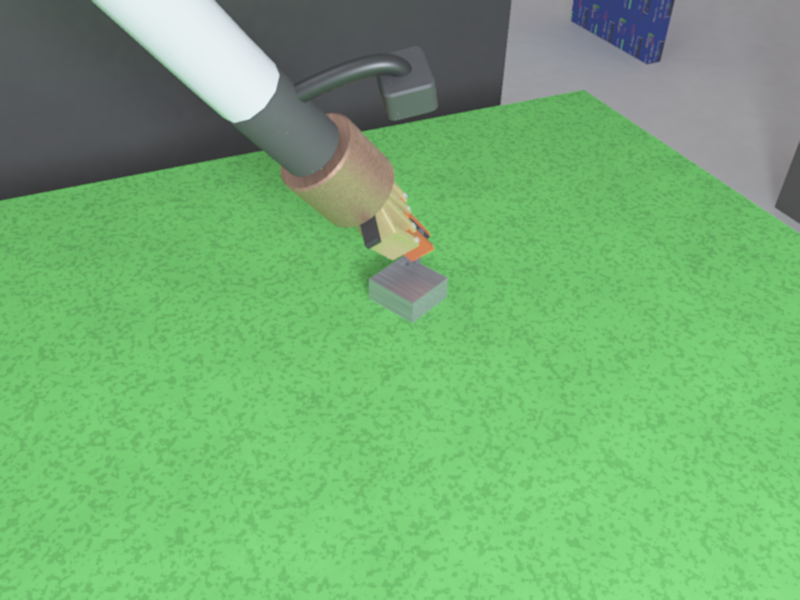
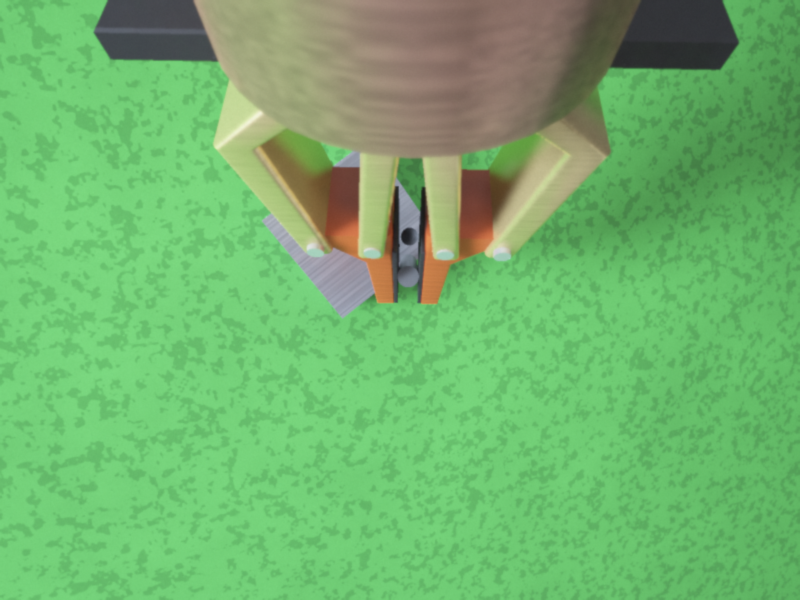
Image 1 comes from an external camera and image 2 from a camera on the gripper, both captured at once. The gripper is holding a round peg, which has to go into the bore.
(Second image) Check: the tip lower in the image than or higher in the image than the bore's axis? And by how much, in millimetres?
lower, 9.7 mm
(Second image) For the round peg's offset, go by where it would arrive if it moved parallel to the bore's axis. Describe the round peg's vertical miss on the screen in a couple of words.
Too far down
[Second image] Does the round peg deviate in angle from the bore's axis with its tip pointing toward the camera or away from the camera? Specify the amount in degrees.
away, 15°
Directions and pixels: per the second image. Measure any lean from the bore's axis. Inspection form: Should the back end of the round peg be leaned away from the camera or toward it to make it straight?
The back end should be leaned 15° away from the camera.
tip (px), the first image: (416, 261)
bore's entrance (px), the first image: (405, 263)
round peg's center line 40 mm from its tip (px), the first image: (420, 231)
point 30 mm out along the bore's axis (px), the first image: (406, 235)
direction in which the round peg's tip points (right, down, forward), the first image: [-0.05, 0.59, 0.81]
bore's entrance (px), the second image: (409, 236)
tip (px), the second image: (408, 262)
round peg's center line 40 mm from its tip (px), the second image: (408, 276)
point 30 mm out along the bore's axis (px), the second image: (432, 242)
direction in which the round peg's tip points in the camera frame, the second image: [0.02, -0.19, 0.98]
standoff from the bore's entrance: 2.2 mm
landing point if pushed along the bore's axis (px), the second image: (407, 262)
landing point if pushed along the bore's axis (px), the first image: (416, 263)
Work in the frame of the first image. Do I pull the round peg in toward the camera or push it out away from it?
Pull it in toward the camera, 1.6 mm.
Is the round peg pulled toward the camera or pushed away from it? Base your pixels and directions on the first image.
pushed
